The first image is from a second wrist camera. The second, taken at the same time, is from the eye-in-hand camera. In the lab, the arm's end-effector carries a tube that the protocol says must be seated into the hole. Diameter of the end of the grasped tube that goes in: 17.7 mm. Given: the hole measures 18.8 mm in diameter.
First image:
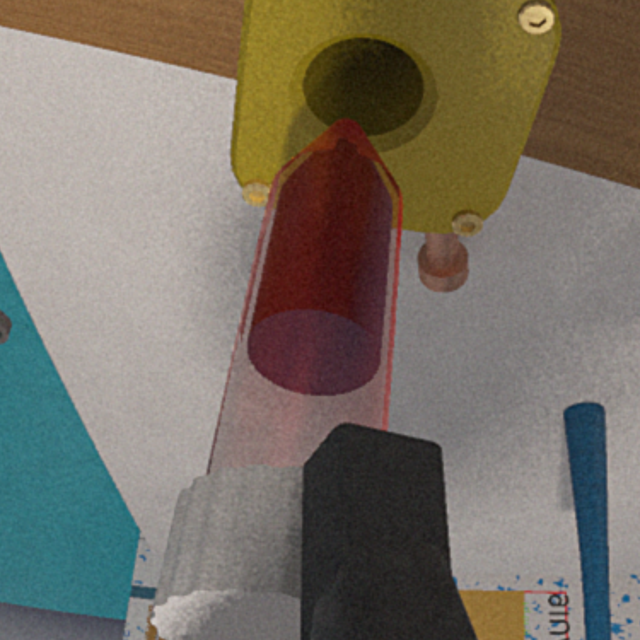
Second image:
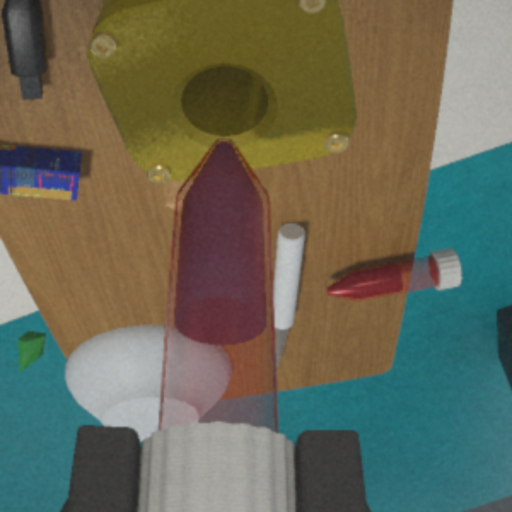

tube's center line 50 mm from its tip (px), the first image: (304, 415)
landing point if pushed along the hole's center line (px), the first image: (349, 91)

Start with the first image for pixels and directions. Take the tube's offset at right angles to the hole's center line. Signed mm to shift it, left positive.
-2.2 mm

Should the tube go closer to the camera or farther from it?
Farther
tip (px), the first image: (346, 130)
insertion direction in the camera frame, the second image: [0.00, -0.77, 0.64]

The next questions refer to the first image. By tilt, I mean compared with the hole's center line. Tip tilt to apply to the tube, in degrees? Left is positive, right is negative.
+3°
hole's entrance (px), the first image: (363, 96)
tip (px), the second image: (224, 145)
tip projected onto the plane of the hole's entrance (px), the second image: (224, 116)
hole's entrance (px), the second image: (224, 108)
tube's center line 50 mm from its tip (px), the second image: (219, 368)

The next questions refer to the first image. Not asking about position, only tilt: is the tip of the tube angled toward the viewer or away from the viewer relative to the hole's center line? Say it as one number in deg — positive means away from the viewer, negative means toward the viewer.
+1
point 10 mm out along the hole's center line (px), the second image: (223, 137)
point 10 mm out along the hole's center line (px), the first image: (361, 136)

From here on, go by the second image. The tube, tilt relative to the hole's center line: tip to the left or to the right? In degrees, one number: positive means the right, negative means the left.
0
